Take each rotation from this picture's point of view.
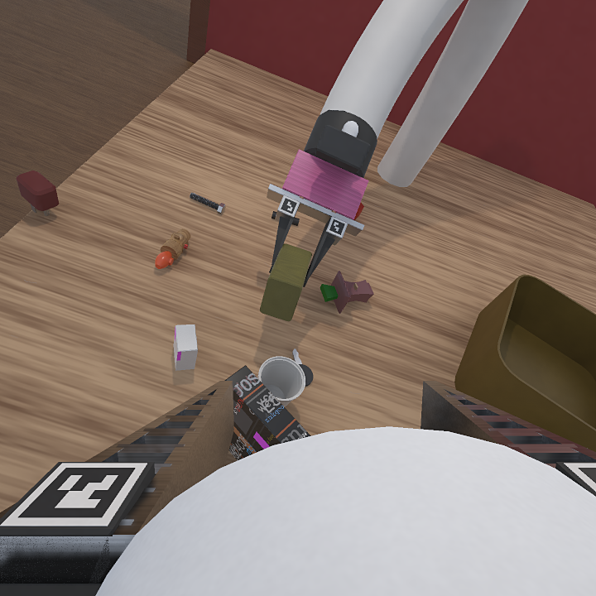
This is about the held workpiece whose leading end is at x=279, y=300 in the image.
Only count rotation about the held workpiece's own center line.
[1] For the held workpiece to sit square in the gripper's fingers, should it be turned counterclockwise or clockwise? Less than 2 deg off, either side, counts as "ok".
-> clockwise
